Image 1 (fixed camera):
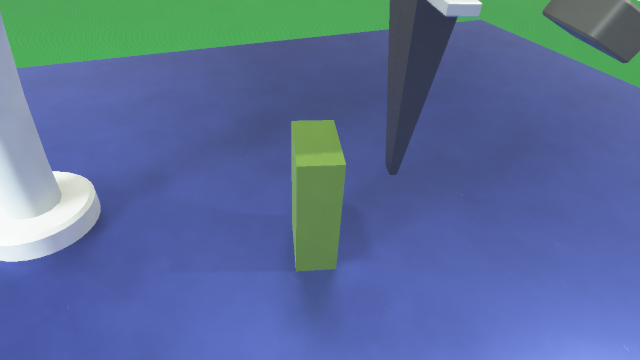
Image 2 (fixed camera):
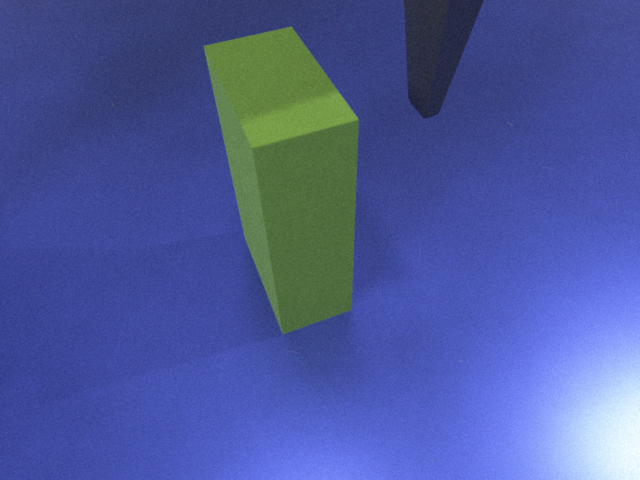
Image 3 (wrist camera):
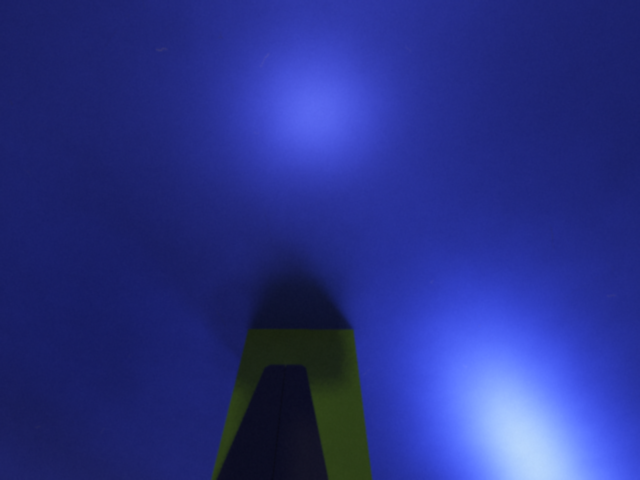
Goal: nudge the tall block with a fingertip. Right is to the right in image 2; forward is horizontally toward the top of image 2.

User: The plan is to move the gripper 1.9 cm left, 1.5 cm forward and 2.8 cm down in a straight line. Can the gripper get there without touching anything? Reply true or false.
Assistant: true
